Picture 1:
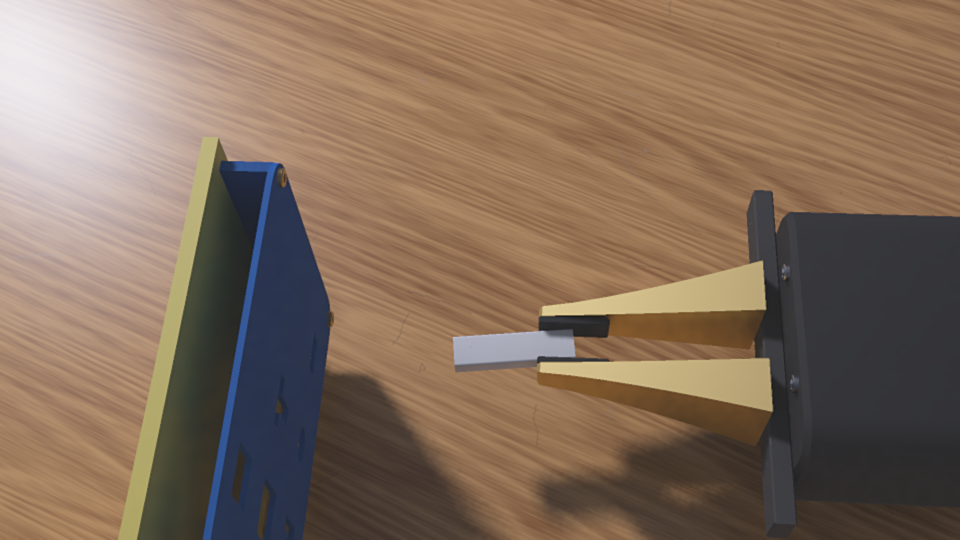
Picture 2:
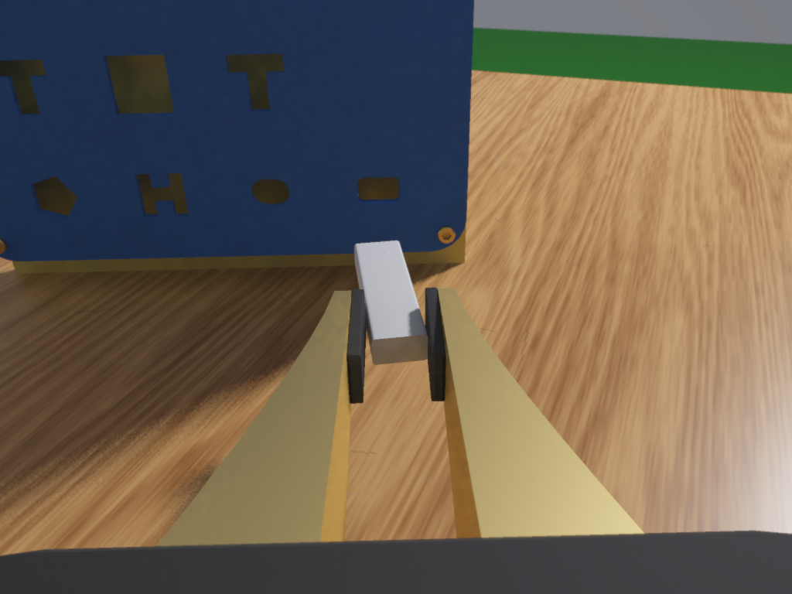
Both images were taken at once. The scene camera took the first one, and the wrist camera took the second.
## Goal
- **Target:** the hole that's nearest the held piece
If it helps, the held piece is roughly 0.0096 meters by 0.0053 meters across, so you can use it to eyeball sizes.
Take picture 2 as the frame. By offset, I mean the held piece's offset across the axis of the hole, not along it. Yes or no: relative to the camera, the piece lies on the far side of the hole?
No
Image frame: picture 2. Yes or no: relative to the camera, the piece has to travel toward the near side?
No
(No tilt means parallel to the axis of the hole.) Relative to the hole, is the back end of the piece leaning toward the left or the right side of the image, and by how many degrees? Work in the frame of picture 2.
Toward the right side, 7 degrees
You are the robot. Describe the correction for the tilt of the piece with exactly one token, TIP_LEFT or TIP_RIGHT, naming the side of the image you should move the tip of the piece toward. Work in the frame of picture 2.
TIP_RIGHT
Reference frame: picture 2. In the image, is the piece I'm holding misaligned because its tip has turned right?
No
